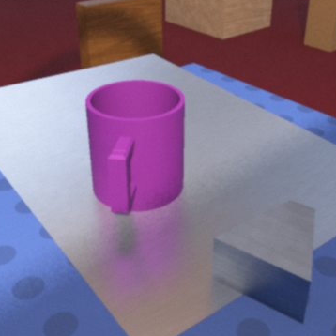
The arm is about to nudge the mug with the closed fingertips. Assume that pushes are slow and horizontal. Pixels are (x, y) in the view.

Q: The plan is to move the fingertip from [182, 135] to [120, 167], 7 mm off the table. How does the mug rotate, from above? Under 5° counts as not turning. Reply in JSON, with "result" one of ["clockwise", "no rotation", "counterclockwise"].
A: {"result": "counterclockwise"}
